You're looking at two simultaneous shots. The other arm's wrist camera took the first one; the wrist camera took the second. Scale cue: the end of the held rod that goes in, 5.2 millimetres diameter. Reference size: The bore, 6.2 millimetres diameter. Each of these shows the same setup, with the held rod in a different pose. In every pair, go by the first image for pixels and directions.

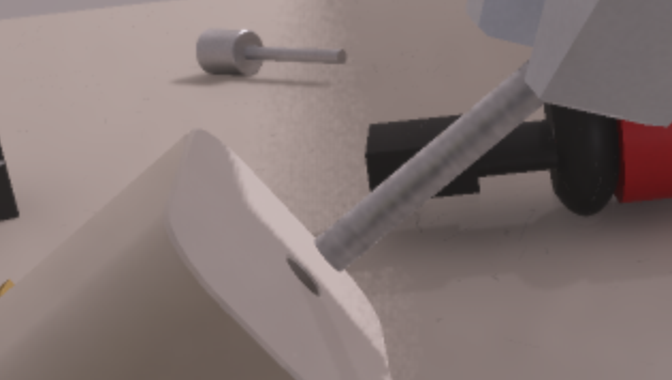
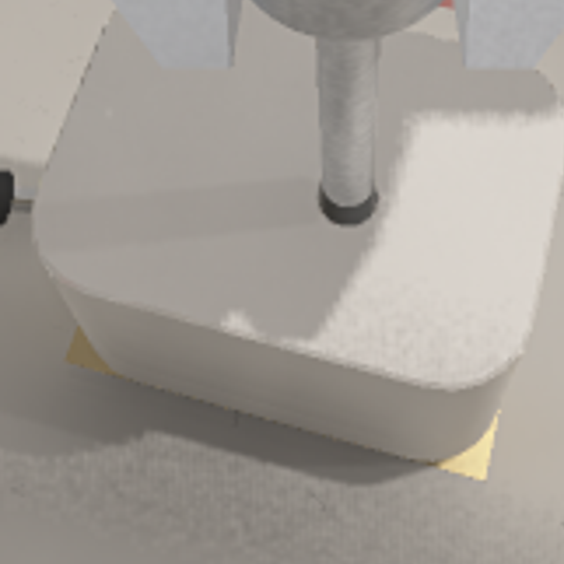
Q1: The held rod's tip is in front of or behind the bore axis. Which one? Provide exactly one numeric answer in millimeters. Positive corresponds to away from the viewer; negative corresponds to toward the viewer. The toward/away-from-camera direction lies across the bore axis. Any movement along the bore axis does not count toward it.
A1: 0
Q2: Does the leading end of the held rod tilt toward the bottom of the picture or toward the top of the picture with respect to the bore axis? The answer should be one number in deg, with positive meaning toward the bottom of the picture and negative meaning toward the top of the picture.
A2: 0
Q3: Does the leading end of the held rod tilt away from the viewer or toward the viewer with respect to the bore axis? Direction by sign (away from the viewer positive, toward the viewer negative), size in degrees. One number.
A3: 0
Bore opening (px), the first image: x=304, y=275
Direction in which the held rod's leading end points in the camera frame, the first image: [-0.77, 0.62, 0.15]

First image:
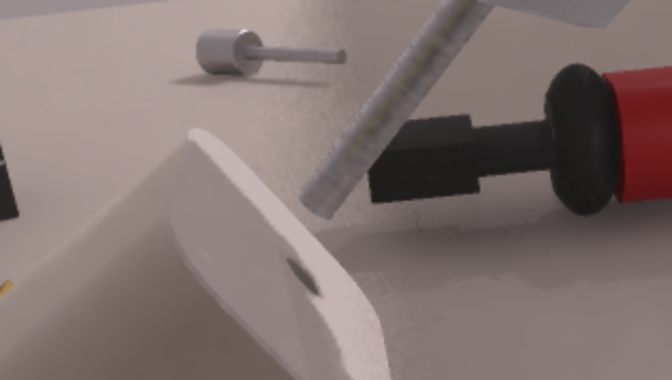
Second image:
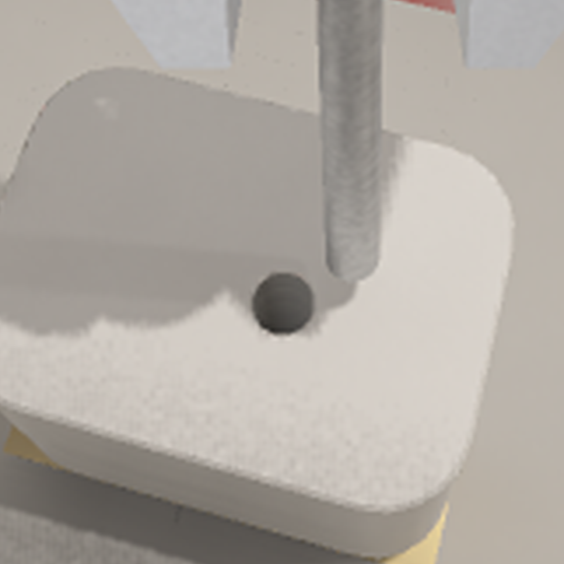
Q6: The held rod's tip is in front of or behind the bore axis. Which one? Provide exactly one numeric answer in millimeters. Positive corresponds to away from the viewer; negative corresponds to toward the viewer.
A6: 5
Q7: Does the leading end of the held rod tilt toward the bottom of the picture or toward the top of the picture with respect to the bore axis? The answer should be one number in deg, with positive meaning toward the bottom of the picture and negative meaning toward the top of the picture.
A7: 12
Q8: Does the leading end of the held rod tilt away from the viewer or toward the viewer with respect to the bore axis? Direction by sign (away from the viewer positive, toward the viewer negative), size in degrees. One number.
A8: 7
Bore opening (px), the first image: x=304, y=275
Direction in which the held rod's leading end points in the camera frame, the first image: [-0.62, 0.73, 0.30]

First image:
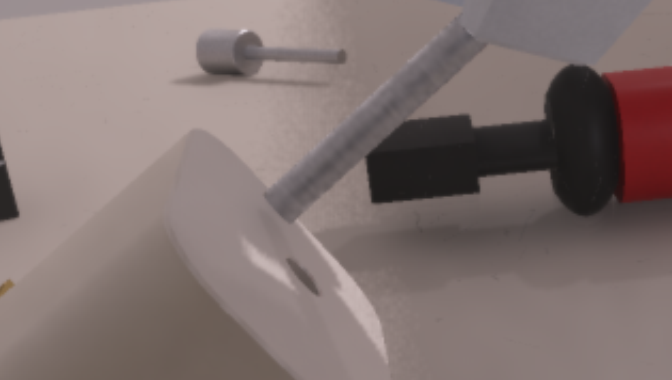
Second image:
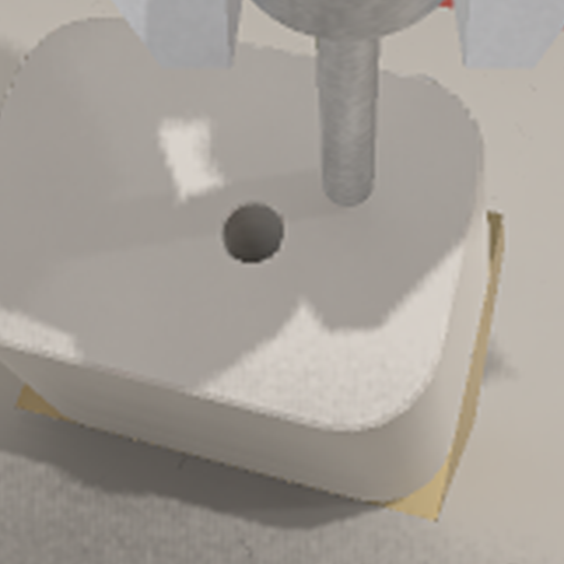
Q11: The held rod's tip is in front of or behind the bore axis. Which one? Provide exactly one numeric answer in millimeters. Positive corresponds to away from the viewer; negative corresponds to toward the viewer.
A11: 6
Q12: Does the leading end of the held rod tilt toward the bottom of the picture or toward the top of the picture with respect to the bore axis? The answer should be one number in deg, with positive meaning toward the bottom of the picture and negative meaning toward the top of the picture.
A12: 2
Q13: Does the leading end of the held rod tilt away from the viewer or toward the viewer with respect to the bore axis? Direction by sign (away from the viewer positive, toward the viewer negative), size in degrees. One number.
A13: -6
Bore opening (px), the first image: x=304, y=275
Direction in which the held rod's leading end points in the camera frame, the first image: [-0.75, 0.66, 0.06]

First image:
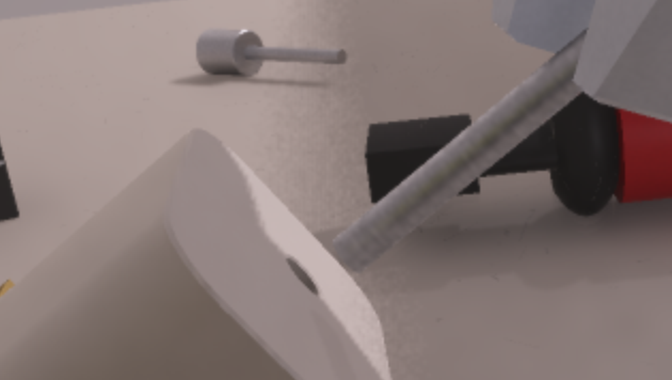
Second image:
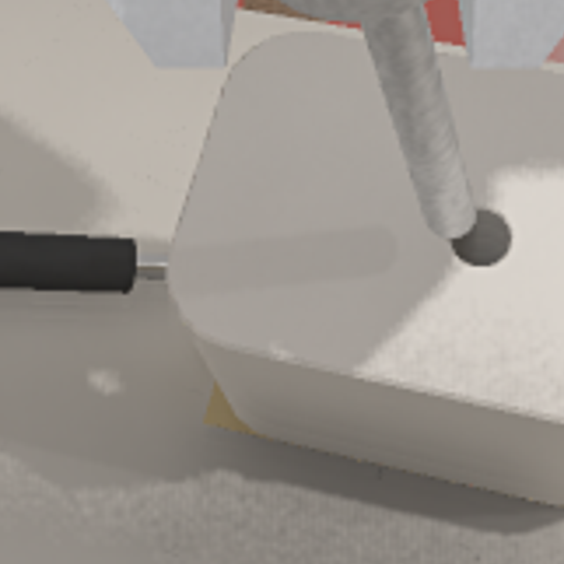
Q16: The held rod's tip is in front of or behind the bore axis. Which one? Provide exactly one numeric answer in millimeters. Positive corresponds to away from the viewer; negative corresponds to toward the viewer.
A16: -3
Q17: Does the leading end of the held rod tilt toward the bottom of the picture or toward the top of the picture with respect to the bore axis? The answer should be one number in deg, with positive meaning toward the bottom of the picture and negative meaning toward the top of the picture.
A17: 0
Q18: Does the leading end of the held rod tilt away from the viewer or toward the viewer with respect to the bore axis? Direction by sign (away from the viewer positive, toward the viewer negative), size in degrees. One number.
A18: 7
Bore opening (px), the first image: x=304, y=275
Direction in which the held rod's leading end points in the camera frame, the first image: [-0.76, 0.59, 0.27]

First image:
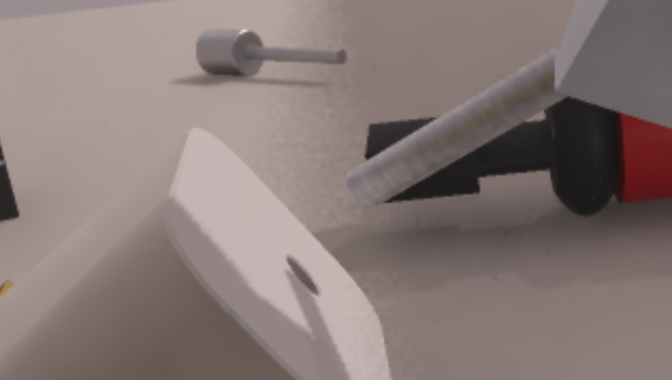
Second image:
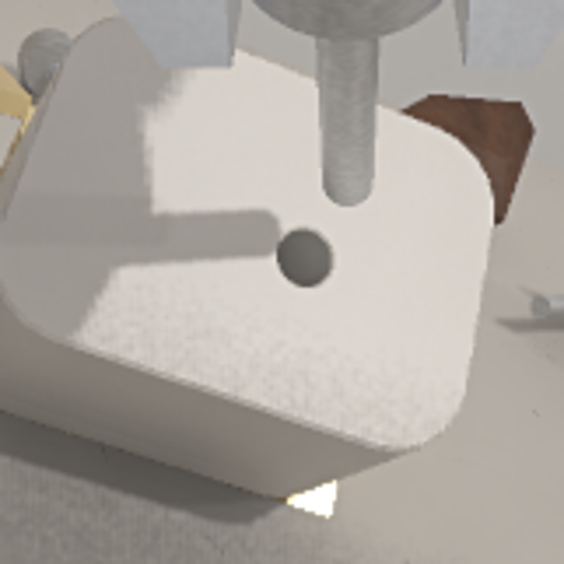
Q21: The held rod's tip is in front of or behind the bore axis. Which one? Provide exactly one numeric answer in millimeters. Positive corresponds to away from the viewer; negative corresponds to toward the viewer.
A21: -2
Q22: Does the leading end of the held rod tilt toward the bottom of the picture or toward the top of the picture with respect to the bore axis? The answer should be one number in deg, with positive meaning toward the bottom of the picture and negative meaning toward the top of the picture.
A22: -9
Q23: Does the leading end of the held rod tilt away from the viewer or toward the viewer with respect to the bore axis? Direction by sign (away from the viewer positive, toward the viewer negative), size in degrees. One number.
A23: 20
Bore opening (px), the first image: x=304, y=275
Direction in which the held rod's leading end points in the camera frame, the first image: [-0.80, 0.39, 0.46]

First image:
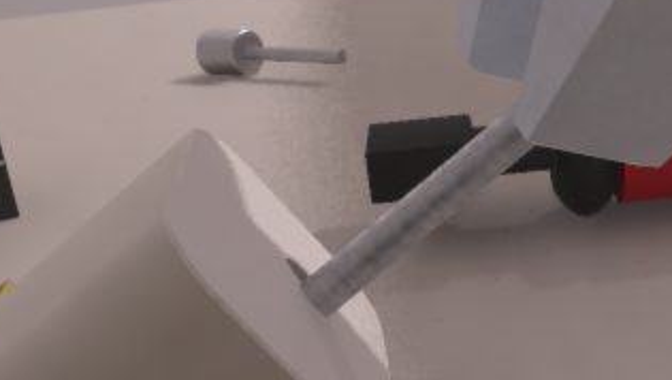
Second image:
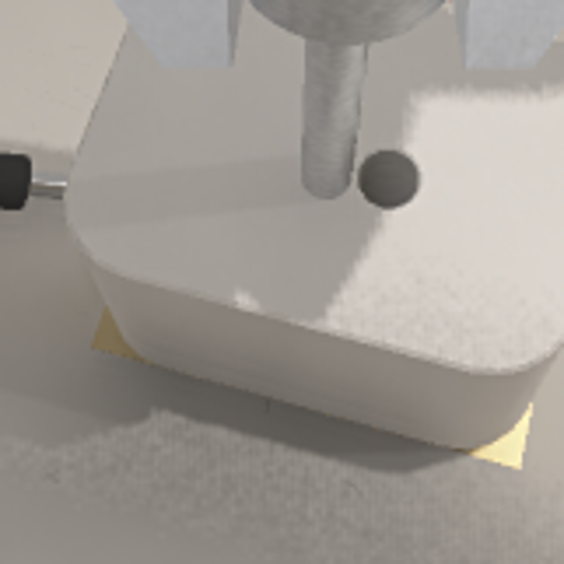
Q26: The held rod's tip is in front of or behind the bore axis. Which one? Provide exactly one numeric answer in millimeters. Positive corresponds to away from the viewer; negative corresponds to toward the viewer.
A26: -5
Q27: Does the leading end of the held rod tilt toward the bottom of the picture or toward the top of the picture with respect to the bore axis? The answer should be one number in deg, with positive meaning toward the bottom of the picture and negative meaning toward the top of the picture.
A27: 0
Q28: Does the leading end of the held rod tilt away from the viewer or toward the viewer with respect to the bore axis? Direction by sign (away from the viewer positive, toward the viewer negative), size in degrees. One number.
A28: -2
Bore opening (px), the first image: x=304, y=275
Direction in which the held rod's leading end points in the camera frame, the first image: [-0.77, 0.63, 0.12]
